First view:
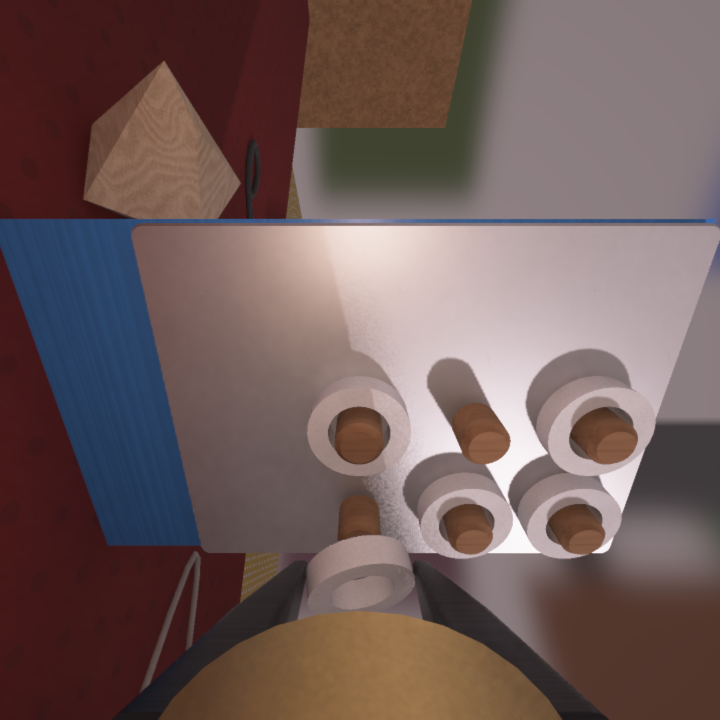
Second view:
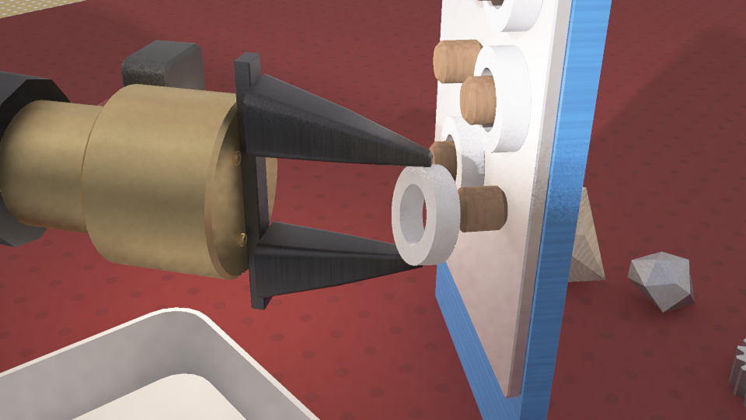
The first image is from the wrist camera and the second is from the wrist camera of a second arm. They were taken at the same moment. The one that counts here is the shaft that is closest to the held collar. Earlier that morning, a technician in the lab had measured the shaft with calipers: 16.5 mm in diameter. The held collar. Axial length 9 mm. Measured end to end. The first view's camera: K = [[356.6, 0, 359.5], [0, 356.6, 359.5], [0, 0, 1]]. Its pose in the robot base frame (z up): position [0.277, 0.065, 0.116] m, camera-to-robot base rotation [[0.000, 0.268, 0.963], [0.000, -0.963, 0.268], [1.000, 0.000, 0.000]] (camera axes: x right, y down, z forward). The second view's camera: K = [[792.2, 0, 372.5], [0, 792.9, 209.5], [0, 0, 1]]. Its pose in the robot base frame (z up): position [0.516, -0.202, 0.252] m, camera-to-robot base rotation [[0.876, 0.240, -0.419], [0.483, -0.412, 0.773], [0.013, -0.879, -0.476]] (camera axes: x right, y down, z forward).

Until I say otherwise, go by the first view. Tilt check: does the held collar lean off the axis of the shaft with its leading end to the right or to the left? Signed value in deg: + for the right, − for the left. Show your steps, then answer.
Leading end at (357, 564)
10 mm back along its center line: (363, 595)
If it were straight, that would be at (357, 592)
The difference has a component of 5.5 px to the right
At about 3.06 px/mm, that's 5.5 / 3.06 = 1.8 mm
Its back end leans asin(1.8 / 10) = 10° that way, so its leading end points to the left
=> -10

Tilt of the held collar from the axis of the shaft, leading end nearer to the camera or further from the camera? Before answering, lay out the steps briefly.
If it were straight, the held collar would be seen about 52° from end-on
It's seen about 64° from end-on
Its back end leans 64 - 52 = 12° further from the camera, so its leading end points nearer to the camera
=> Nearer

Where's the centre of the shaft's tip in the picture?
(359, 542)

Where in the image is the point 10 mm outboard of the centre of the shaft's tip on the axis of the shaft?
(359, 567)

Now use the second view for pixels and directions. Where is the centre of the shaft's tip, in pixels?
(456, 210)

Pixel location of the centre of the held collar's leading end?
(436, 214)

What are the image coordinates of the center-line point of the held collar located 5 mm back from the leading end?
(423, 214)

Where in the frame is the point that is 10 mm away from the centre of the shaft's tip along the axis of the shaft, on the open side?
(429, 211)

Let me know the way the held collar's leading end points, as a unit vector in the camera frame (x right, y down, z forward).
[0.92, 0.00, 0.40]

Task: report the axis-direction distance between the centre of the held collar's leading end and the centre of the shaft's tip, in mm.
7.8

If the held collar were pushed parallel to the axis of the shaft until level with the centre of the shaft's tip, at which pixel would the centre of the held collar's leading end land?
(457, 213)

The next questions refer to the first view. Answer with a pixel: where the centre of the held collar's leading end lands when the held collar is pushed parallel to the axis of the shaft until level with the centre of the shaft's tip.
(357, 545)

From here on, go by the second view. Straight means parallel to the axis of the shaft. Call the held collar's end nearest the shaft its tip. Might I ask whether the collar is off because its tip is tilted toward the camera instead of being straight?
No
